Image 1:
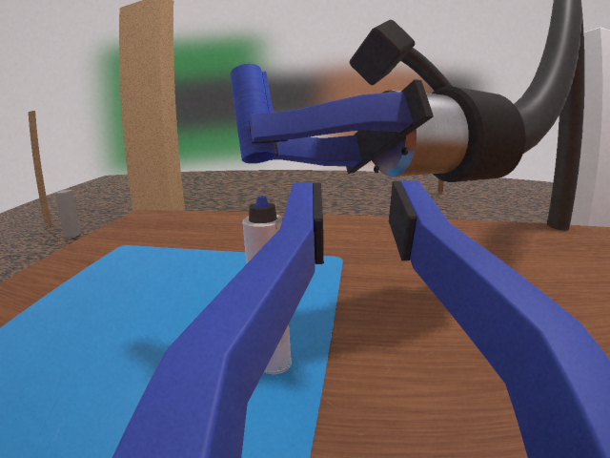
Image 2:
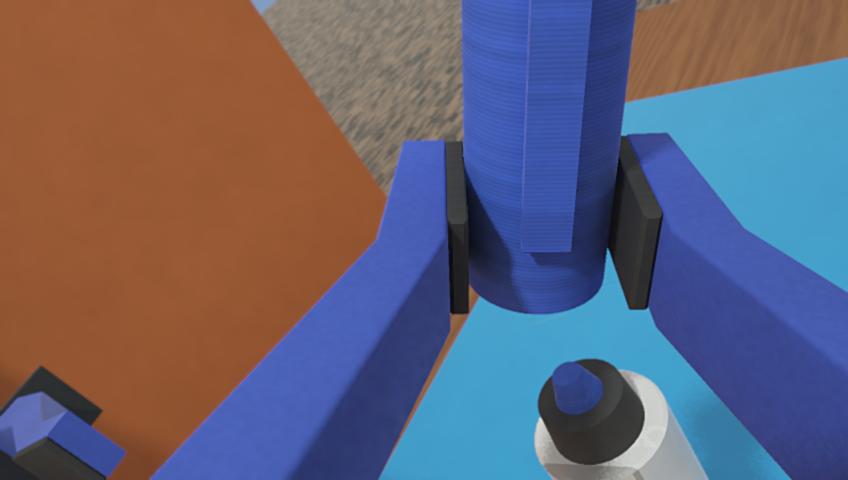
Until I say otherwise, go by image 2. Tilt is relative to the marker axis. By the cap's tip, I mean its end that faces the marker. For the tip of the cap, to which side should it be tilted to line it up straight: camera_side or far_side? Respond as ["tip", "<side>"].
["tip", "camera_side"]
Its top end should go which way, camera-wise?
Away from the camera.
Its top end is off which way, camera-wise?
Toward the camera.
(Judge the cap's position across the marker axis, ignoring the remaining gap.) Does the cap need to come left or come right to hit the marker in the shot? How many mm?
Left, 4 mm
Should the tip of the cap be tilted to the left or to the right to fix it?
The tip should be tilted to the right.
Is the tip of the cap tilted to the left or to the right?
The tip is tilted to the left.
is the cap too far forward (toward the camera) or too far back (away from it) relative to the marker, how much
too far forward, 2 mm
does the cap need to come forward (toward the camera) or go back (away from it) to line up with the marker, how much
back, 2 mm
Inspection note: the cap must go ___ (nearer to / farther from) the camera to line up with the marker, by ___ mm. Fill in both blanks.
Farther from, 2 mm
